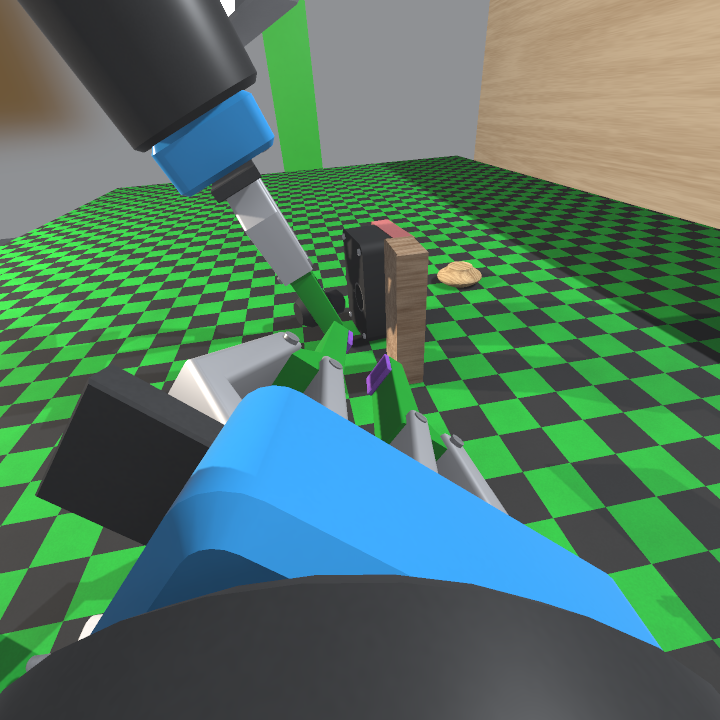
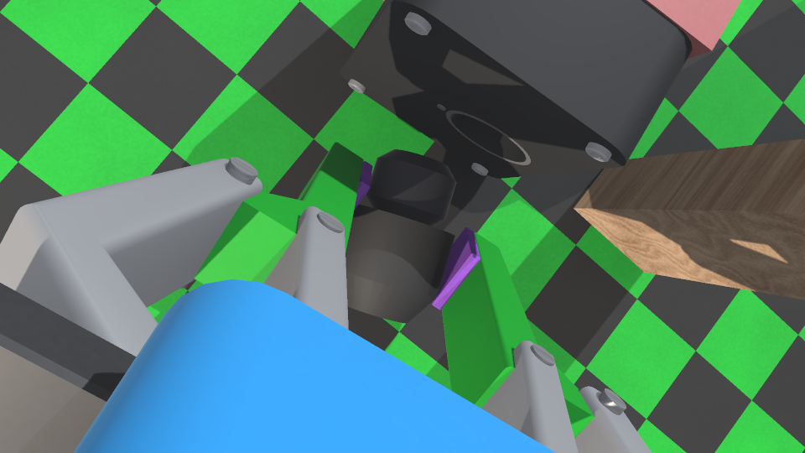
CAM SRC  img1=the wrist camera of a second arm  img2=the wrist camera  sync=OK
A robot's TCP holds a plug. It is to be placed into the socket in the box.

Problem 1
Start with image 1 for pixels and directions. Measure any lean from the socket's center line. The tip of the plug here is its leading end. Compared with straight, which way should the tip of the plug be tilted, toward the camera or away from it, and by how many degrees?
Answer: Toward the camera, 13°
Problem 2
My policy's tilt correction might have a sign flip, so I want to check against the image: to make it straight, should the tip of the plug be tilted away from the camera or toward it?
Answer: The tip should be tilted toward the camera.
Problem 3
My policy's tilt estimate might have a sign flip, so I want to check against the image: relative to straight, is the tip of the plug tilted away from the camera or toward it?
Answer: The tip is tilted away from the camera.
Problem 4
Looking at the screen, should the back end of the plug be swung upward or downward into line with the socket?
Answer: upward
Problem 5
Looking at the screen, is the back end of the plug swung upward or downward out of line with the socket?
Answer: downward
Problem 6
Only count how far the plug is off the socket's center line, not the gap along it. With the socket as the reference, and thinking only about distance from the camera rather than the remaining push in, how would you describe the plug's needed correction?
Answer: Closer to the camera
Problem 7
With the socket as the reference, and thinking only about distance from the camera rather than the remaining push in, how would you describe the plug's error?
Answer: Further from the camera than the target
